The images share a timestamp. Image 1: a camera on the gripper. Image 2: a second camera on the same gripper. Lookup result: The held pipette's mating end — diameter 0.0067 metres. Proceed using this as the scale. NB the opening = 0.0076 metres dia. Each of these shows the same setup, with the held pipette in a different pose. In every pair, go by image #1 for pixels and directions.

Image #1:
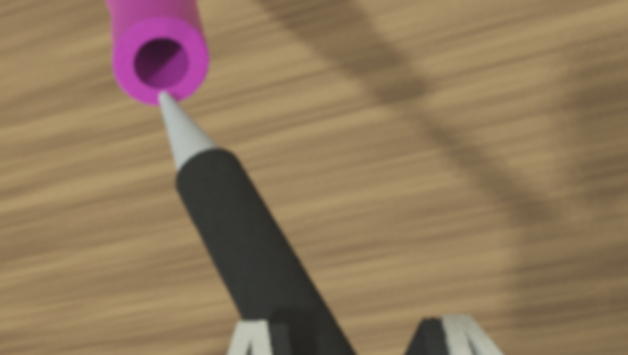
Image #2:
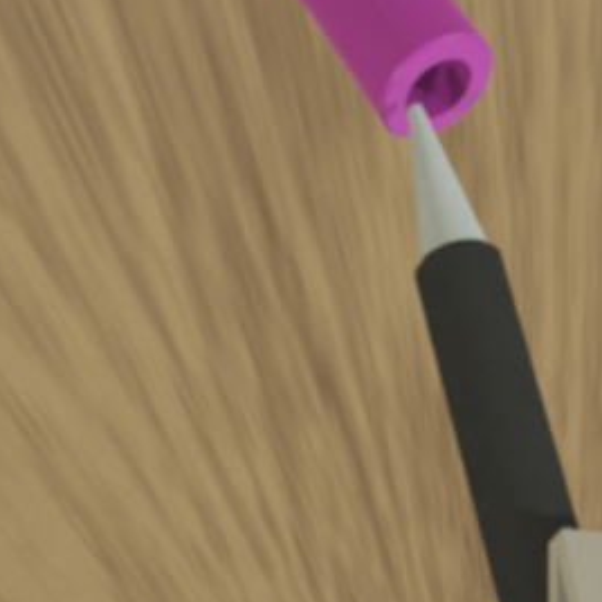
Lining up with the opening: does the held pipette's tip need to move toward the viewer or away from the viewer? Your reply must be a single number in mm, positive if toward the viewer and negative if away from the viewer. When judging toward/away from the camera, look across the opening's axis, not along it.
4

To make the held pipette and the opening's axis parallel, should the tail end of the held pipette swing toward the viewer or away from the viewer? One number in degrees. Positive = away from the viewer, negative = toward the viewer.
-11

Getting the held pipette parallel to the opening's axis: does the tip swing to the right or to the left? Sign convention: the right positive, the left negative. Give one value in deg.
14

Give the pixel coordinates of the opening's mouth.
x=161, y=63

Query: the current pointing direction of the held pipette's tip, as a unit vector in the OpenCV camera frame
[-0.27, -0.62, 0.73]

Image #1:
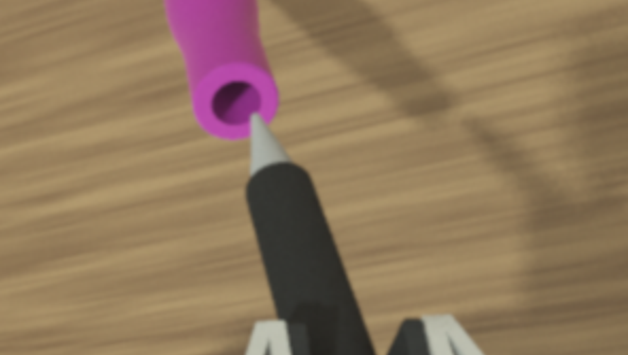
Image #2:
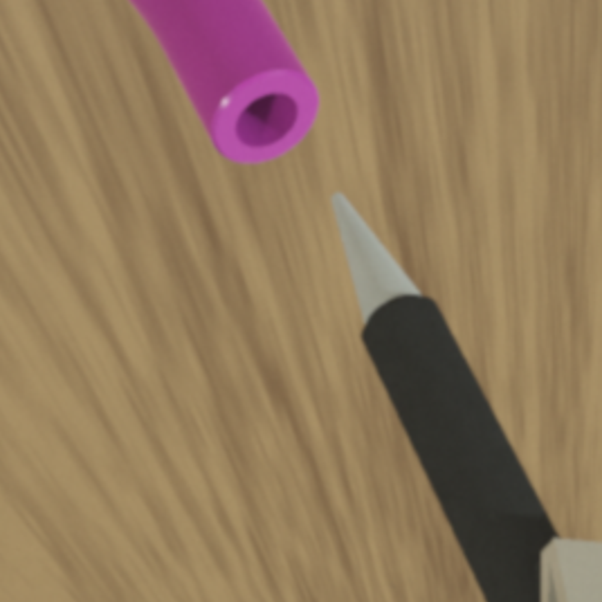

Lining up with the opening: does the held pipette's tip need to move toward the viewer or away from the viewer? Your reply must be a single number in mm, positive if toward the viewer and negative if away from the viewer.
-3

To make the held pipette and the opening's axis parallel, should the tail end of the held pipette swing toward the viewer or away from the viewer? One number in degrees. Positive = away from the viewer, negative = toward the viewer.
-3

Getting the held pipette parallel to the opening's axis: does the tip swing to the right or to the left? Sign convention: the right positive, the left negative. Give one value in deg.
1

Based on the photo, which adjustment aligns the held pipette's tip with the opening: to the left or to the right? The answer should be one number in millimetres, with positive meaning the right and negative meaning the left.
-2

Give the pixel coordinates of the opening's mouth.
x=236, y=103

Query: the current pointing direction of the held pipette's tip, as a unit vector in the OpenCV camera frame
[-0.04, -0.57, 0.82]

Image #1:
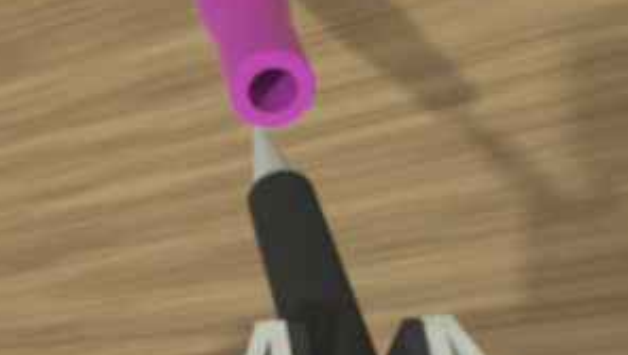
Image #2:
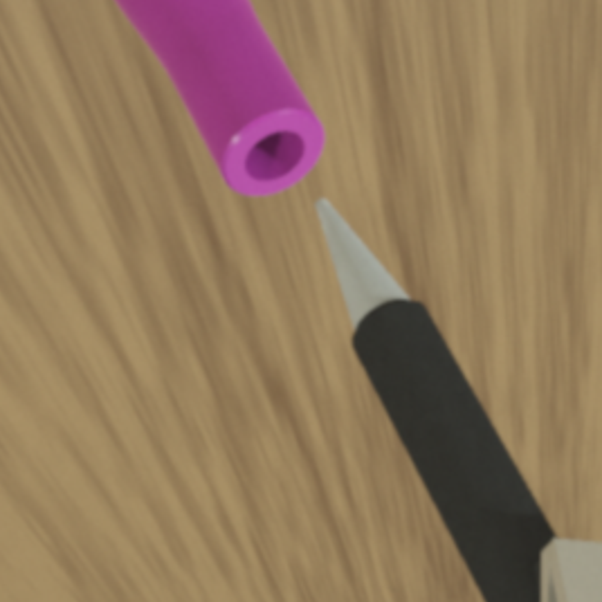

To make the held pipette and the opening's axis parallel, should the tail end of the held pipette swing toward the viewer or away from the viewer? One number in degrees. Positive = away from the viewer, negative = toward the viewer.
-1

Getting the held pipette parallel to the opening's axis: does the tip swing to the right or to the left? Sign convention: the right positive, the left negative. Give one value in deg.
1

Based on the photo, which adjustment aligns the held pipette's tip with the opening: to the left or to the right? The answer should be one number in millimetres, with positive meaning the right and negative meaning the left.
4

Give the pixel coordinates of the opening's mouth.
x=272, y=90

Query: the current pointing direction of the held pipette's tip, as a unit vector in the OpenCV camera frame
[-0.03, -0.54, 0.84]

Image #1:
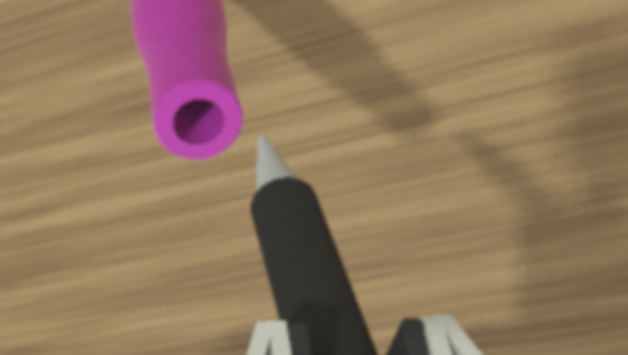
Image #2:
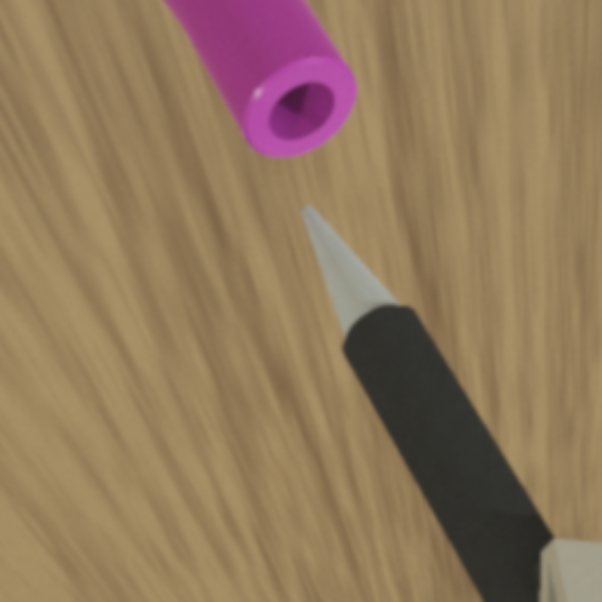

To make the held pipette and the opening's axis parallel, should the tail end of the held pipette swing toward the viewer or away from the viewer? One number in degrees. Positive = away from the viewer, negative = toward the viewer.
1

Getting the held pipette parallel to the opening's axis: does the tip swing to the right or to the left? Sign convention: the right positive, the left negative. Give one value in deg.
0

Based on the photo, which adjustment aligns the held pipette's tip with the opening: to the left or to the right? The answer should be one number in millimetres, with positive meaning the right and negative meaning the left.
-8

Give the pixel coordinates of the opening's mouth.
x=198, y=122

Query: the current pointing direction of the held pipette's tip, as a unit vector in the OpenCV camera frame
[-0.02, -0.51, 0.86]
